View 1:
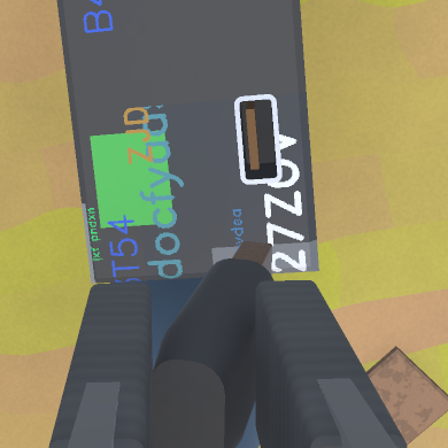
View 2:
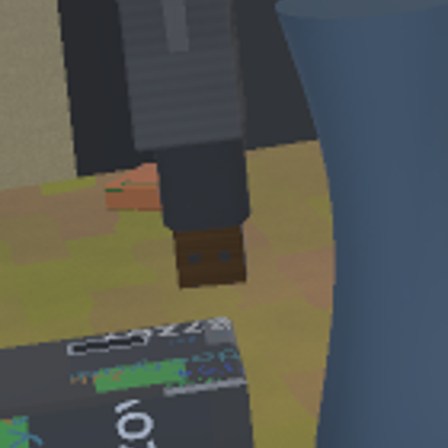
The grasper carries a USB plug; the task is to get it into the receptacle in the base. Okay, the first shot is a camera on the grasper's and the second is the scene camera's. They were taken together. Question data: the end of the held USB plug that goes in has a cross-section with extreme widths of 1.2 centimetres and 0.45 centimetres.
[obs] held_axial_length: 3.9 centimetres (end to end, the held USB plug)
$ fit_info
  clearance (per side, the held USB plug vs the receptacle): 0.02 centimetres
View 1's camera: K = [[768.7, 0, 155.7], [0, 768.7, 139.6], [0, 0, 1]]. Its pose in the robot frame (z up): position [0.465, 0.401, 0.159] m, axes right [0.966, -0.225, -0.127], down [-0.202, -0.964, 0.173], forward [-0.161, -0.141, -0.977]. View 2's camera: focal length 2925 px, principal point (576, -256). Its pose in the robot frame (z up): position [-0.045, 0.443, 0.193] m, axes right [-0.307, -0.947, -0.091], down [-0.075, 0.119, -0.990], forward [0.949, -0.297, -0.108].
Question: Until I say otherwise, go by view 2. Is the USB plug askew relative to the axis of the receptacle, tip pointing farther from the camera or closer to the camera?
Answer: Farther

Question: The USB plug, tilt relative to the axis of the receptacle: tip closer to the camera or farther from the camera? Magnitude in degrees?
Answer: 10 deg farther

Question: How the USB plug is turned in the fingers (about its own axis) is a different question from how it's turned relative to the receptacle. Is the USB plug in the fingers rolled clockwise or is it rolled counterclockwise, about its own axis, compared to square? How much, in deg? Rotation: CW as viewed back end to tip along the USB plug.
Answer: 1 deg clockwise

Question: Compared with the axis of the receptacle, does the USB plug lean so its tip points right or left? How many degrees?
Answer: 0 deg

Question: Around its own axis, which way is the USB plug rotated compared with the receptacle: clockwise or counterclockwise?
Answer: Clockwise

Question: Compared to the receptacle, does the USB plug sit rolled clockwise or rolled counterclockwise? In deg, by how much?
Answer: 6 deg clockwise

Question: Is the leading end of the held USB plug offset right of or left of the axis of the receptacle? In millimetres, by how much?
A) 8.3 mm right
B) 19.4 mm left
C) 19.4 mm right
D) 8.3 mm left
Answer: C

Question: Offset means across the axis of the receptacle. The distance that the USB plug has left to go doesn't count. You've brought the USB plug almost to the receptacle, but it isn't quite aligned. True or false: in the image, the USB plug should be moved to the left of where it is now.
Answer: True
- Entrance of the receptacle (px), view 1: (258, 139)
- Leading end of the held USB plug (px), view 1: (256, 280)
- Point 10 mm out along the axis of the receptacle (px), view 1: (258, 151)
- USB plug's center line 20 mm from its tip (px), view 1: (227, 337)
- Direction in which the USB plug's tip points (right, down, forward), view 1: [0.30, -0.18, 0.94]
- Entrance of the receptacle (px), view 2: (107, 344)
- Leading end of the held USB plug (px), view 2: (213, 280)
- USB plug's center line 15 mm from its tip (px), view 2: (205, 203)
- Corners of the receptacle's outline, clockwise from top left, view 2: (71, 345), (142, 335), (143, 343), (72, 353)
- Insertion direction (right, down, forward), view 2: [0.09, 0.99, 0.11]
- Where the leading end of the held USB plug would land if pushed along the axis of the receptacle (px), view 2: (218, 331)
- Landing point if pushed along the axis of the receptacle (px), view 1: (256, 260)

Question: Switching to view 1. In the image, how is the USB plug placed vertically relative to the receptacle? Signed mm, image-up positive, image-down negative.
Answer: -19.5 mm

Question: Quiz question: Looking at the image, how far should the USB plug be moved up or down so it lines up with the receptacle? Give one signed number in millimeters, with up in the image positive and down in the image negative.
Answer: +19.5 mm
